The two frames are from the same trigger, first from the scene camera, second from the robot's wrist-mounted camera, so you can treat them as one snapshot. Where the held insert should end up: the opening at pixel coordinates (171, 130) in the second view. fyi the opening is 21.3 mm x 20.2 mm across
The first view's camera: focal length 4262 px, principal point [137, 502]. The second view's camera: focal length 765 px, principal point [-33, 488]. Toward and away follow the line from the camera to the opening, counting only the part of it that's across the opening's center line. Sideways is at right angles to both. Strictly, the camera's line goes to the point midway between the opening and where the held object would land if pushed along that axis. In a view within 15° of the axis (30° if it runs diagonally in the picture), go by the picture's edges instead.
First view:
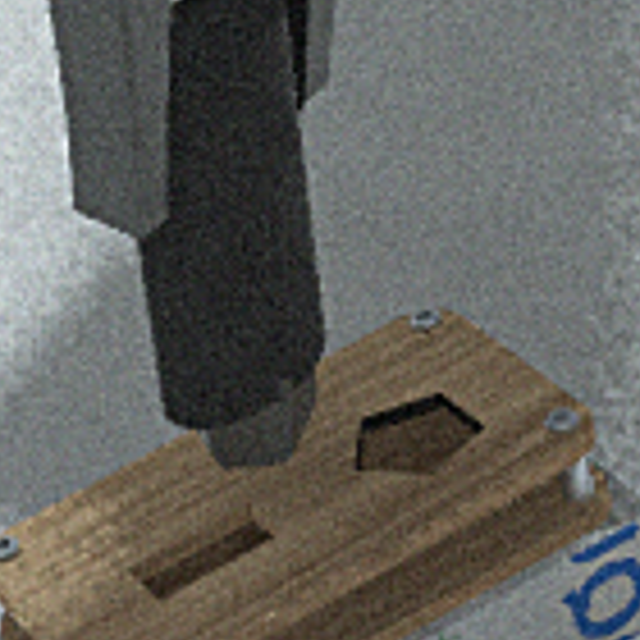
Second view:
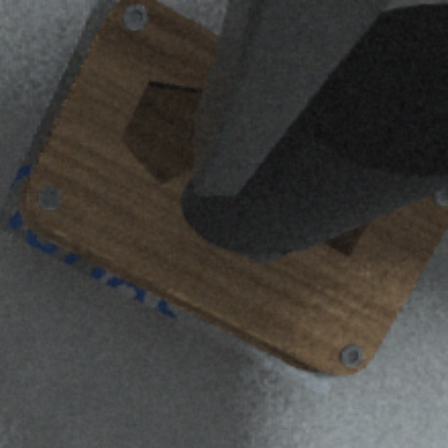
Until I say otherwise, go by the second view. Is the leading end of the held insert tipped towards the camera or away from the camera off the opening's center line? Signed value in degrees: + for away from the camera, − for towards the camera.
2
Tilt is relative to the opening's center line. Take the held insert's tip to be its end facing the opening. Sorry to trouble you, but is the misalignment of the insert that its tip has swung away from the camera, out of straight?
Yes
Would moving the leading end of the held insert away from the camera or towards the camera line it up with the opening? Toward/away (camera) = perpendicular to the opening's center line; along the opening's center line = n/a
towards
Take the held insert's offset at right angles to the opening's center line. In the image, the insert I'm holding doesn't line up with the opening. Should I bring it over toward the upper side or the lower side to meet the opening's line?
upper
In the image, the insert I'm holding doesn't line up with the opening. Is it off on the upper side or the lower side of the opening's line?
lower
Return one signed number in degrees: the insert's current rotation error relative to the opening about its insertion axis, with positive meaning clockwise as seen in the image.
-25
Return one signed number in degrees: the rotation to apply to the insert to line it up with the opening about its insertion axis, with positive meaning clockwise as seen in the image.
25
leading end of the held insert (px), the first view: [254, 441]
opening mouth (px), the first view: [414, 436]
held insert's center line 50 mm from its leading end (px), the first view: [215, 163]
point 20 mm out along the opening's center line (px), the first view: [387, 332]
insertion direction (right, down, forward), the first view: [0.24, 0.78, 0.58]
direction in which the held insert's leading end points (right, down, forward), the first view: [0.13, 0.81, 0.57]
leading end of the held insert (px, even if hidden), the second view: [245, 217]
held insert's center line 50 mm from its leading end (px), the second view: [353, 145]
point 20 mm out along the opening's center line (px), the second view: [202, 105]
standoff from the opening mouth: 6.4 mm
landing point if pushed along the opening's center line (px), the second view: [234, 220]
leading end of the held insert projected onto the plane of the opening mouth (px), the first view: [264, 473]
